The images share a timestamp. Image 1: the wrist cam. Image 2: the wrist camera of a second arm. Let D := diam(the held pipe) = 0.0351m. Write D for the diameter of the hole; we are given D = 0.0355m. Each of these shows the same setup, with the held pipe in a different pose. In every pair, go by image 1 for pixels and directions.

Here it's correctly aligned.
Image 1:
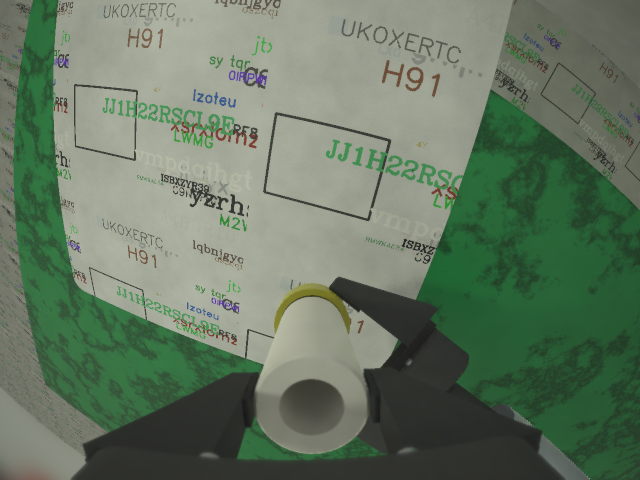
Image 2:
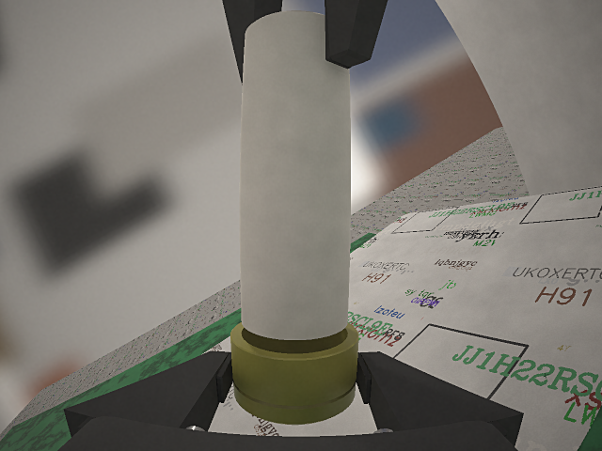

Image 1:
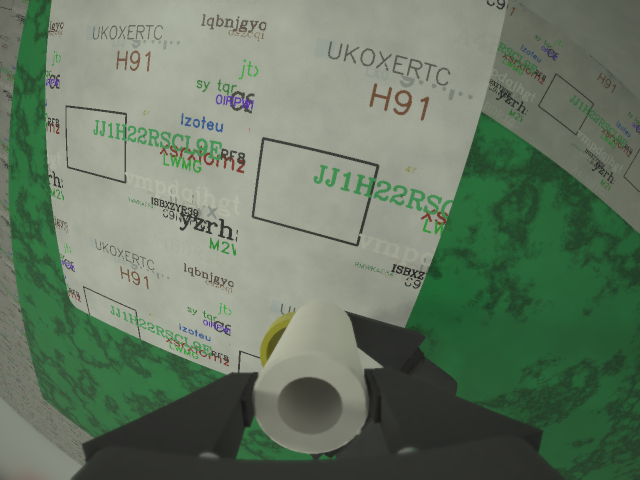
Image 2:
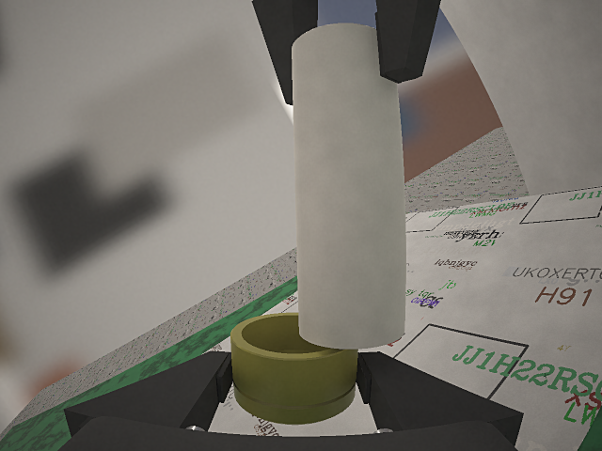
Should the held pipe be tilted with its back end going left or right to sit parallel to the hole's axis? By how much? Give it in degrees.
3° right

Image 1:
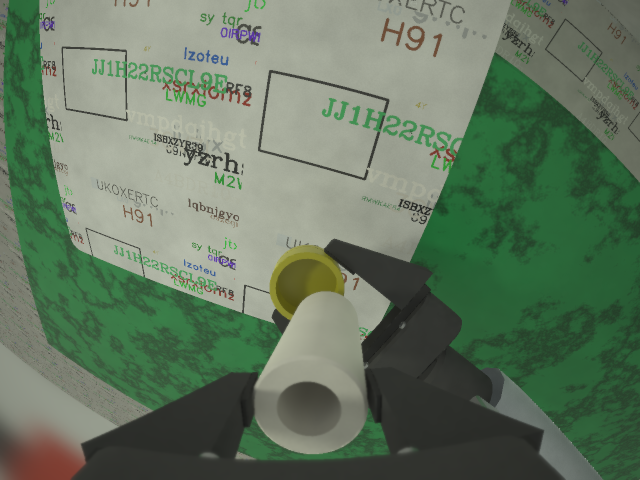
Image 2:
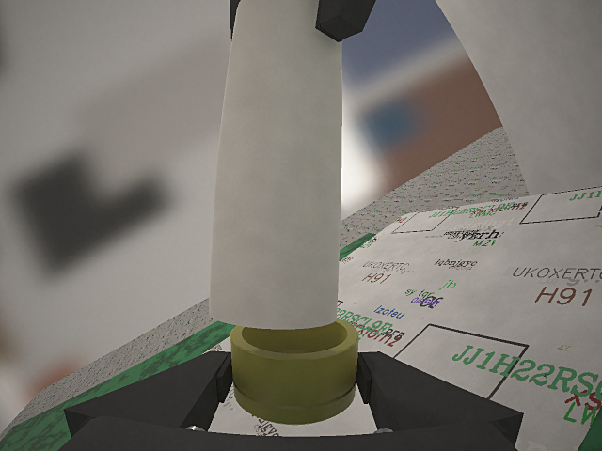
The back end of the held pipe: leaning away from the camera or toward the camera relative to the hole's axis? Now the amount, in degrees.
7° toward
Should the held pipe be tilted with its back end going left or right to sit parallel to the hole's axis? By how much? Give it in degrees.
5° right

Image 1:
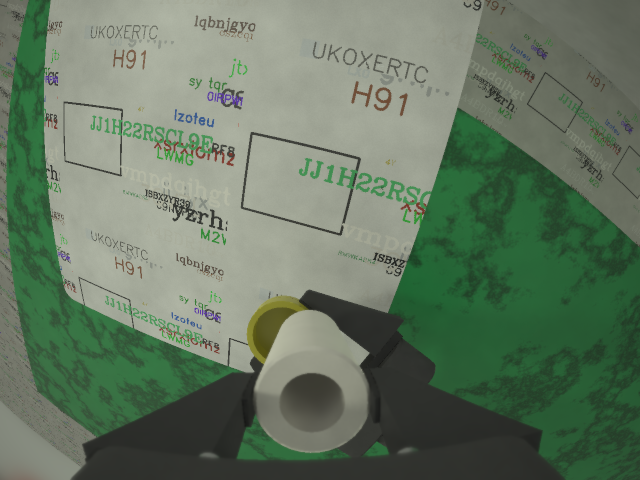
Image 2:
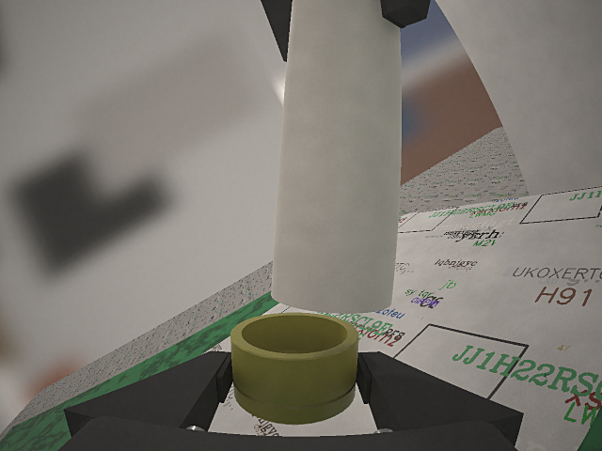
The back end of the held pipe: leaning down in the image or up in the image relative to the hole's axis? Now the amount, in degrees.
4° up
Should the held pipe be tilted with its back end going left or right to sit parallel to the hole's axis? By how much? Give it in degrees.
0°
